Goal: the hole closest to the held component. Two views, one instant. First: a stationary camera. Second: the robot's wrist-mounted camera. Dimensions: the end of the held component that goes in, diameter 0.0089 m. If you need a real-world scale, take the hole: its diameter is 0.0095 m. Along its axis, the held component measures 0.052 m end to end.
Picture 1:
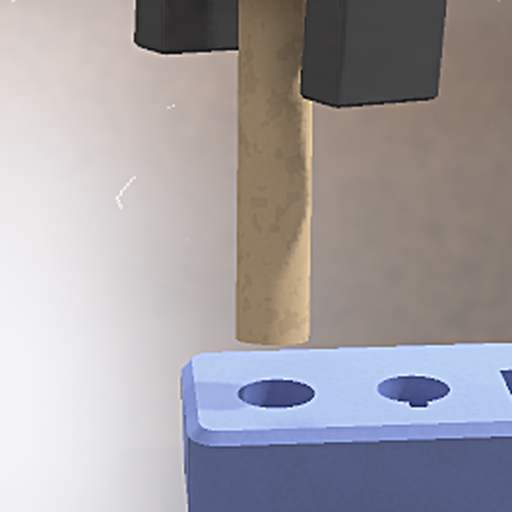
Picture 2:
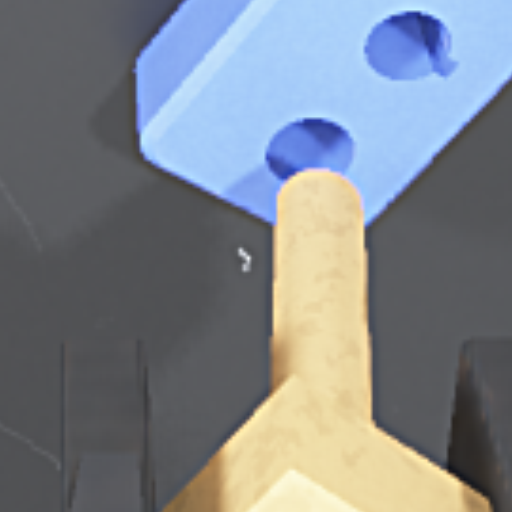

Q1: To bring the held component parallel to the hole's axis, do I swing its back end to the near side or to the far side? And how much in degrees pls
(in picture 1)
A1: 10.9° to the near side
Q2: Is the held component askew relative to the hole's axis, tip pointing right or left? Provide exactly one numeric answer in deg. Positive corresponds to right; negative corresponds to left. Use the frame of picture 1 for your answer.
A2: -1.0
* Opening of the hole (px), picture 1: [276, 393]
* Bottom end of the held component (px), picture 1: [272, 338]
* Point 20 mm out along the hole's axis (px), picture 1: [275, 237]
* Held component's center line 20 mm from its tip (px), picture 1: [274, 172]
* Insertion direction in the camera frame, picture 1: [0.02, 0.92, 0.40]
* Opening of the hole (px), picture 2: [310, 153]
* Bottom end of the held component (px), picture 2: [319, 205]
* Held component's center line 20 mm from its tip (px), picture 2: [320, 336]
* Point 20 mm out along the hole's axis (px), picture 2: [337, 294]
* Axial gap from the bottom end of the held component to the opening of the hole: 7.3 mm
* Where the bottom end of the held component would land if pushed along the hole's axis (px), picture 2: [310, 157]
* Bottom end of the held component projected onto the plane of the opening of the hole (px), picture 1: [272, 394]
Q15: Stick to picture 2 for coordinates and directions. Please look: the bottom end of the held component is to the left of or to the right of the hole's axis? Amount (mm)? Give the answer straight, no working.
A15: 0.1 mm left
